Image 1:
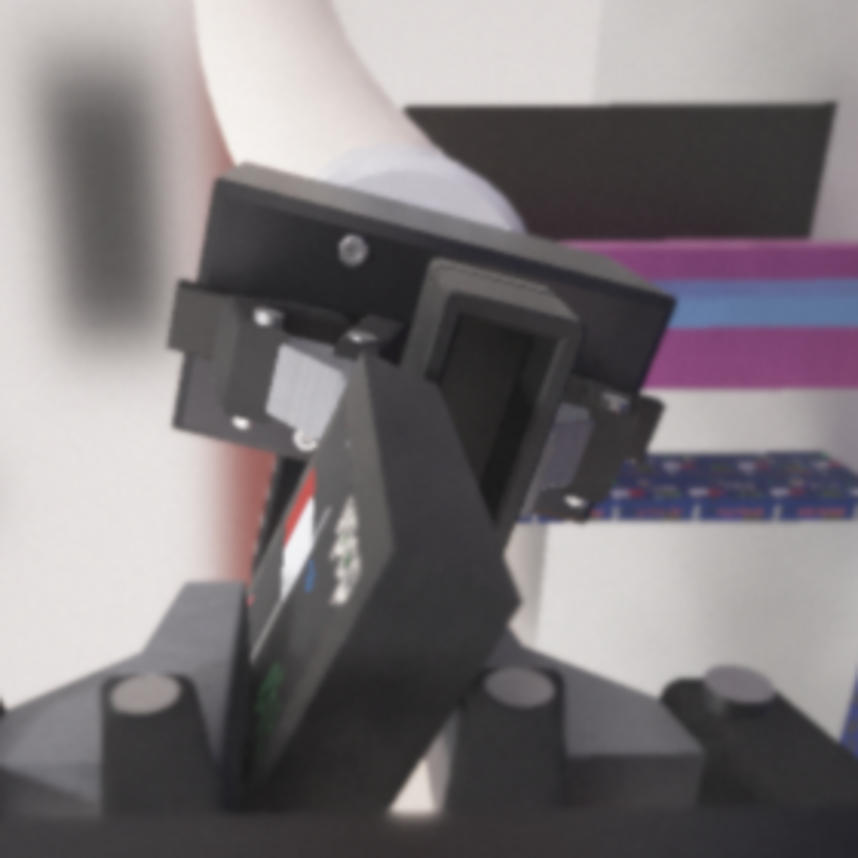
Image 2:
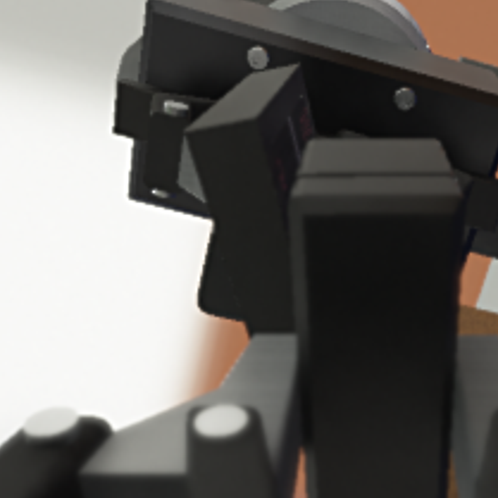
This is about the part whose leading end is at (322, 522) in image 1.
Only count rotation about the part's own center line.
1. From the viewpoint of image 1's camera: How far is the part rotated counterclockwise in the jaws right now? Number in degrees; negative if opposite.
-26
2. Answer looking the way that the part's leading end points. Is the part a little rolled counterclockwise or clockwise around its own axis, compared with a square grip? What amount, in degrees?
Clockwise, 26 degrees
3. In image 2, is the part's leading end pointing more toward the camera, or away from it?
Toward
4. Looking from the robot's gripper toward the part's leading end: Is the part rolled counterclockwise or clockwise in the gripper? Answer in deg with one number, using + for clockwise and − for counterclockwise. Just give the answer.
26
